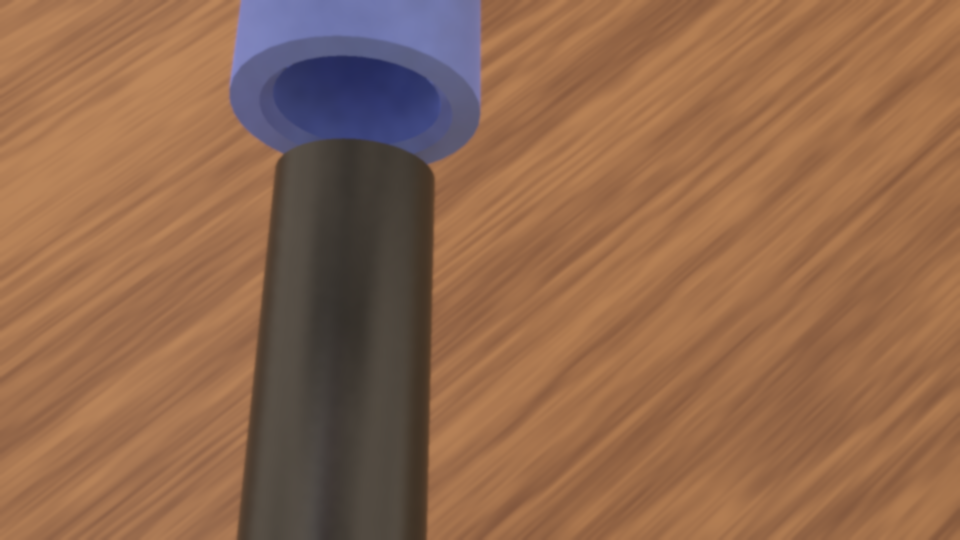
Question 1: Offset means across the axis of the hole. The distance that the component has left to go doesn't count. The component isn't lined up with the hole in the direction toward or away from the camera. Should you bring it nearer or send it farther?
Nearer

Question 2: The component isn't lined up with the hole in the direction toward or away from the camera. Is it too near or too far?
Too far

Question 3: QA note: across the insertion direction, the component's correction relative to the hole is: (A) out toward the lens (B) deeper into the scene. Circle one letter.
A
